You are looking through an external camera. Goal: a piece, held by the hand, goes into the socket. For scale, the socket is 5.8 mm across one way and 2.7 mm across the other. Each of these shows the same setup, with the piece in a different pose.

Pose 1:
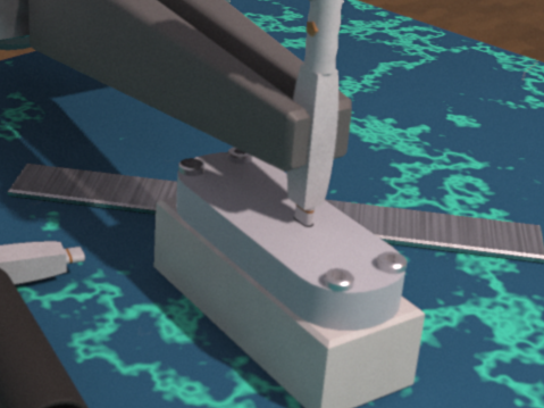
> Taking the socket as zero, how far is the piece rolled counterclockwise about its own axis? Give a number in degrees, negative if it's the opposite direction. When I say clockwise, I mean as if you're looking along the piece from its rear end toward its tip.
0

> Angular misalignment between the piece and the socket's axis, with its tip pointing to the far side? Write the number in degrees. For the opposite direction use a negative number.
0

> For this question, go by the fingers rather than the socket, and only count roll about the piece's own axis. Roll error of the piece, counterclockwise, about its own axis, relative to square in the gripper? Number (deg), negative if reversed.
0

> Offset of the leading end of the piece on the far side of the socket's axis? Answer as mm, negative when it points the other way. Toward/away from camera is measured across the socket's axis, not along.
0.0
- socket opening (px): [303, 221]

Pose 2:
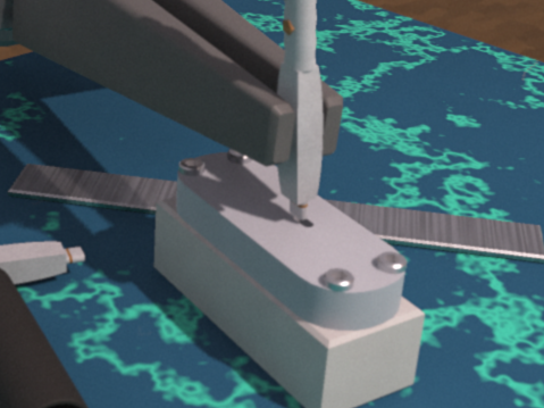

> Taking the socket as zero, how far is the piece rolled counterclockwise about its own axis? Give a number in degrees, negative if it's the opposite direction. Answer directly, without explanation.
0

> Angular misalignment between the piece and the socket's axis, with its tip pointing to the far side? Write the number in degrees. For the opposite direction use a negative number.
4

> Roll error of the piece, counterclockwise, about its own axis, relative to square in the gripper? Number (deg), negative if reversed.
0
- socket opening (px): [303, 221]

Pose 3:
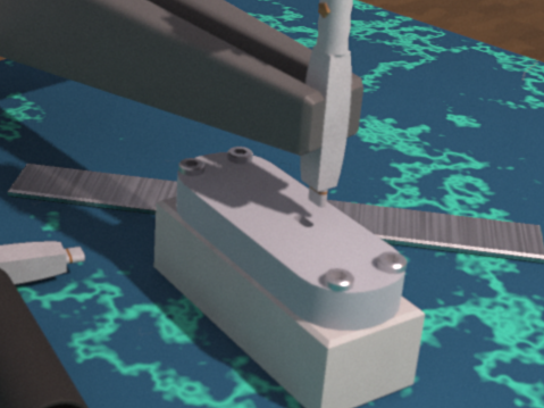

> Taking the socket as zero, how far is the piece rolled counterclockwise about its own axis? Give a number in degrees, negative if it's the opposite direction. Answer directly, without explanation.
0

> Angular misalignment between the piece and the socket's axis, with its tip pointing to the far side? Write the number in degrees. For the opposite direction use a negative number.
1

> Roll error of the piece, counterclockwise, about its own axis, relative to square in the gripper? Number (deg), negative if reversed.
-11

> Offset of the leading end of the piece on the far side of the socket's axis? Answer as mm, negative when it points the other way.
2.4
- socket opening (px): [303, 221]

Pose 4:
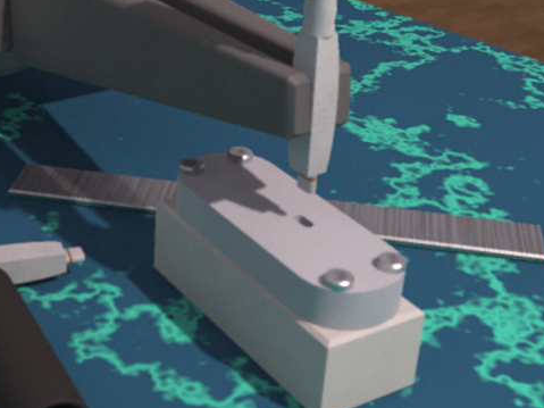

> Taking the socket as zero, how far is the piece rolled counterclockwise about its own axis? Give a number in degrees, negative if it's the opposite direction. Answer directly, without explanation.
3

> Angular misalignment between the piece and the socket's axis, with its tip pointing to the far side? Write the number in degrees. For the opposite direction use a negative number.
0

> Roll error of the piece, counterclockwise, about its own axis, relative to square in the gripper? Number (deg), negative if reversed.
0

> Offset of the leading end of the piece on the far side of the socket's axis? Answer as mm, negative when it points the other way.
-0.1
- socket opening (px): [303, 221]

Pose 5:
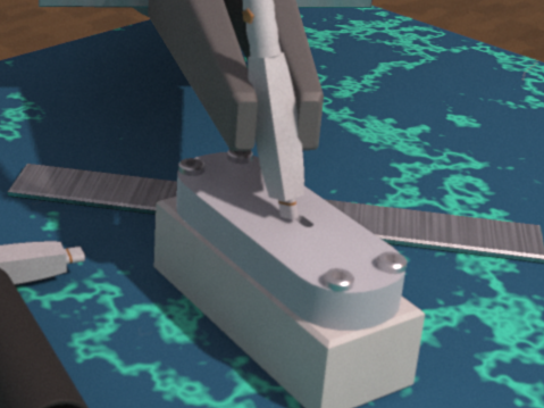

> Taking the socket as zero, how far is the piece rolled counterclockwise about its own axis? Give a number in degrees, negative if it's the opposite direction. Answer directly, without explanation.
2

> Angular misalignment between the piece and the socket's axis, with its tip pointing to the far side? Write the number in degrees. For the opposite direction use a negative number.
-12

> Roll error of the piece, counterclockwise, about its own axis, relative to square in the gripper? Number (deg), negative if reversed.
26
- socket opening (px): [303, 221]

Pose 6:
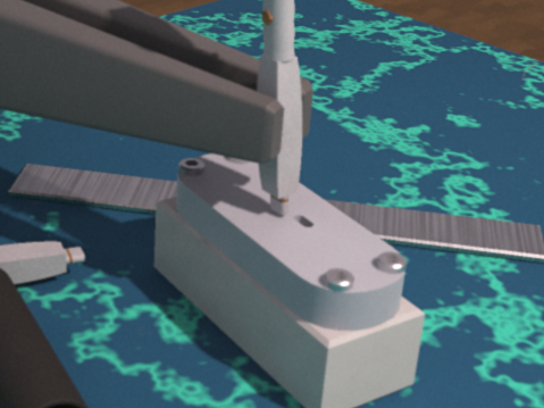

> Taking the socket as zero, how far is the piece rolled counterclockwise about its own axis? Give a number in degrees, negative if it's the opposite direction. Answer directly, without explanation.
1

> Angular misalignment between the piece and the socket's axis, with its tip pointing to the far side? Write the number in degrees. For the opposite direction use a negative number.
-1

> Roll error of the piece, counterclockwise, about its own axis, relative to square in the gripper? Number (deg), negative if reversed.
-23

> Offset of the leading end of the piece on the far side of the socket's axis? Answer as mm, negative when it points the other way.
2.2
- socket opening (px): [303, 221]

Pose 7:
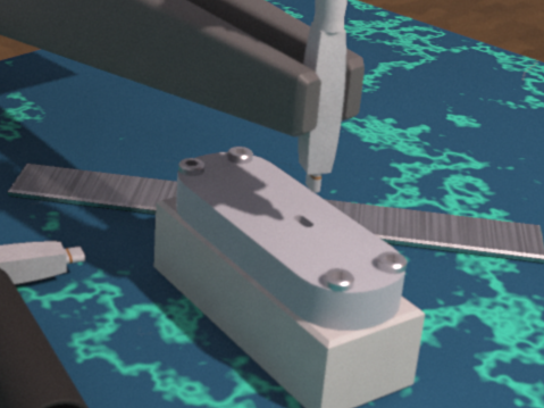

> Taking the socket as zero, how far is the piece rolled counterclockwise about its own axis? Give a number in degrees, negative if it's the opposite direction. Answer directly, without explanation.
-18

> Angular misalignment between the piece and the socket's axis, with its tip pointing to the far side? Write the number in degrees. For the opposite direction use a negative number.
-1

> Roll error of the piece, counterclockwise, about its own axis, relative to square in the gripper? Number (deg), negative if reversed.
-26

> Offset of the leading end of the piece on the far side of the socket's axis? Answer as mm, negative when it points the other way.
-2.9
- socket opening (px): [303, 221]

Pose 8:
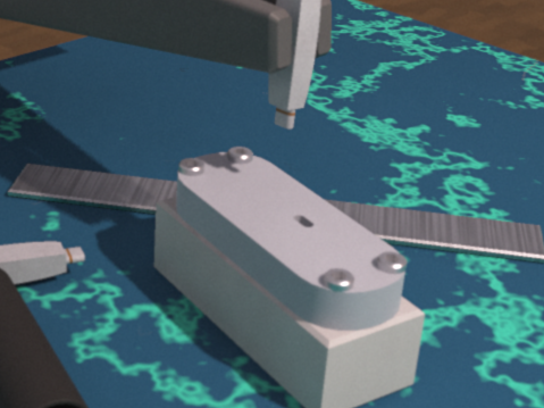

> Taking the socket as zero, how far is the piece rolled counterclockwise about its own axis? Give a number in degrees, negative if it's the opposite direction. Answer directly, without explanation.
8

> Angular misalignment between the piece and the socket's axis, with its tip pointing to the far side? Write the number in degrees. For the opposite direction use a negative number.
-8

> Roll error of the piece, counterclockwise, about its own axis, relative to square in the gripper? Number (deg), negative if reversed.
0

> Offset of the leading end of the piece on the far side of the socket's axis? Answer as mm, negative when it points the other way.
14.4
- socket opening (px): [303, 221]
